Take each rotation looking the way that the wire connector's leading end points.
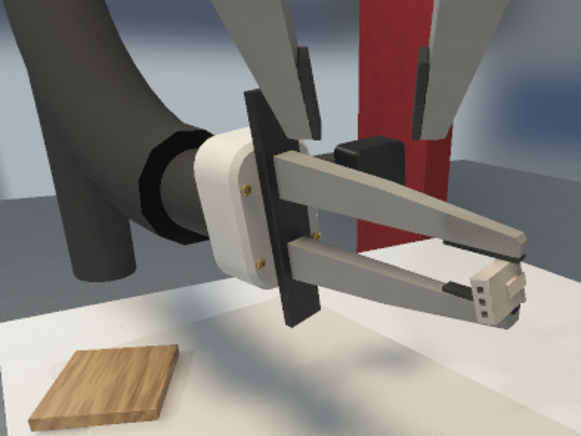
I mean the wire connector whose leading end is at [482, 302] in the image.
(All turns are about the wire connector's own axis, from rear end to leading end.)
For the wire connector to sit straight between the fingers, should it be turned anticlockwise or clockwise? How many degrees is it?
anticlockwise, 14 degrees
